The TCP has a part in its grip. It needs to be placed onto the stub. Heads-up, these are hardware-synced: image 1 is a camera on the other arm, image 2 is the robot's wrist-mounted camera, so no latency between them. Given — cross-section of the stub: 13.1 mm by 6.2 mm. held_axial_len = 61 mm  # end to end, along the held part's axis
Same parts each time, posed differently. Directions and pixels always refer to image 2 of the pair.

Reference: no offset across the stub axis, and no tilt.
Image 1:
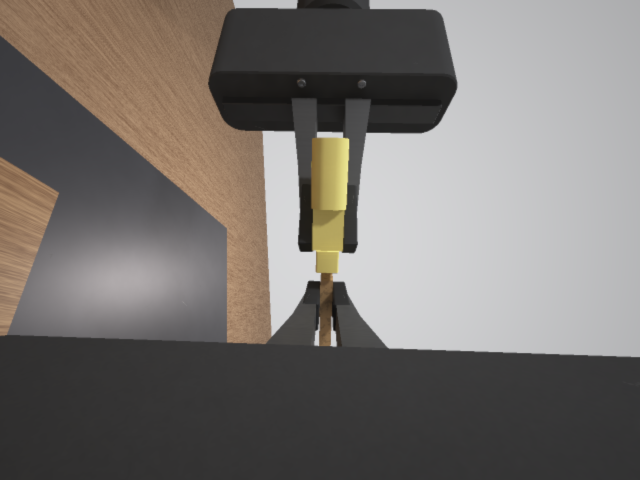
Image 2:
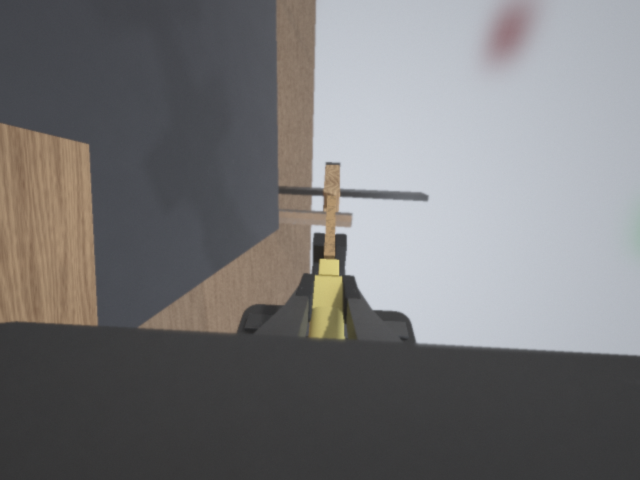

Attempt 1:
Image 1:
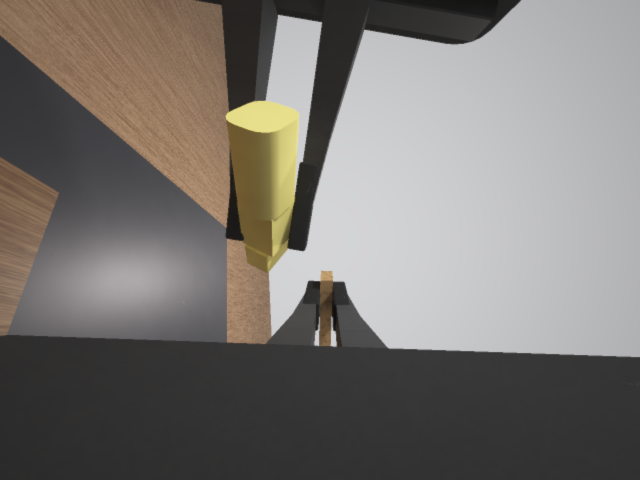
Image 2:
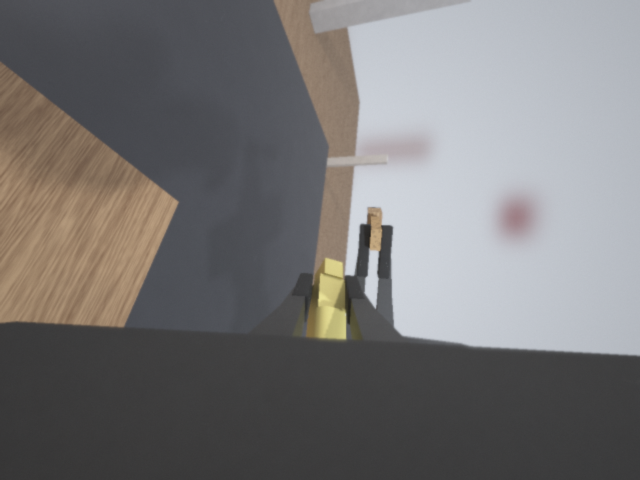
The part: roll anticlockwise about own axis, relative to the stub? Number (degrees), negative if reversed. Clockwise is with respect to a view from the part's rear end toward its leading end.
-23
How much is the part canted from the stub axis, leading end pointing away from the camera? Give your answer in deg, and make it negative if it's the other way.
-31
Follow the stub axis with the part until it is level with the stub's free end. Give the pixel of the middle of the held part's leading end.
(331, 261)

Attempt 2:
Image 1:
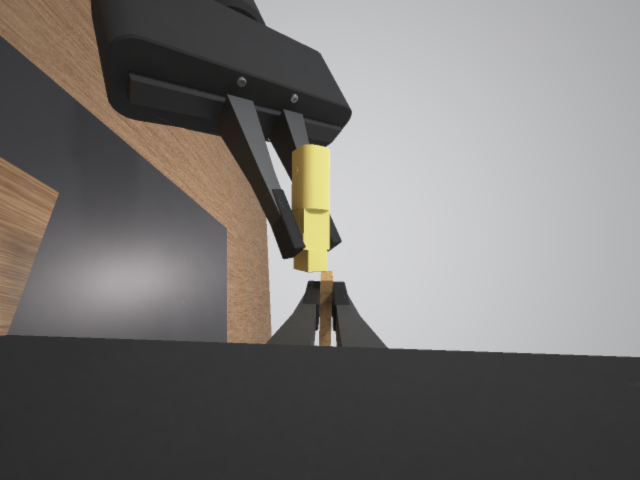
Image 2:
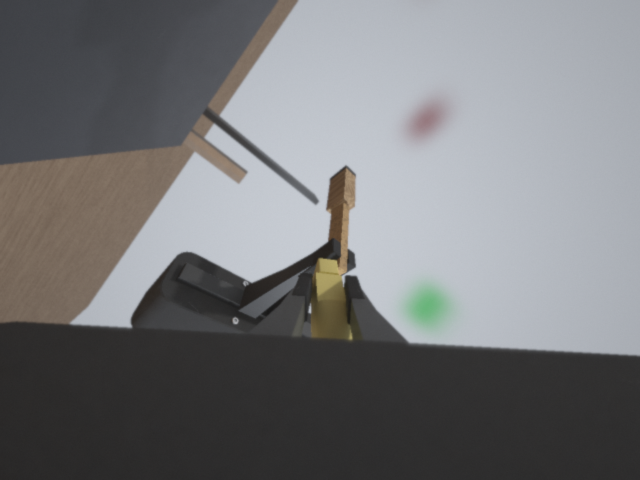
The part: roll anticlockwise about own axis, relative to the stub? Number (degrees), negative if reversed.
31
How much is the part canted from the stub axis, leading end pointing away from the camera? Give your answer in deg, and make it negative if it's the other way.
12
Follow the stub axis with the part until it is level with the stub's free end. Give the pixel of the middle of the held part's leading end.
(324, 266)
